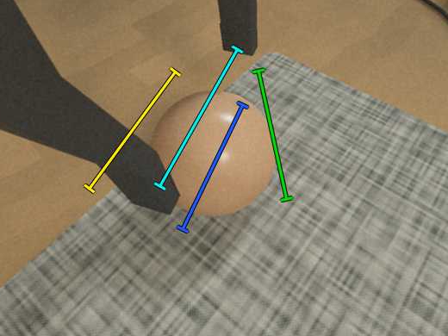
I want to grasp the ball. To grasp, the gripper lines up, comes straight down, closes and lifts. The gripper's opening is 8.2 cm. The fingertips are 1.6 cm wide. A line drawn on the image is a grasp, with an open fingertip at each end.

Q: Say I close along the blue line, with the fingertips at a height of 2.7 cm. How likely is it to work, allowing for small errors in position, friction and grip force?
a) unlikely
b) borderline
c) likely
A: c
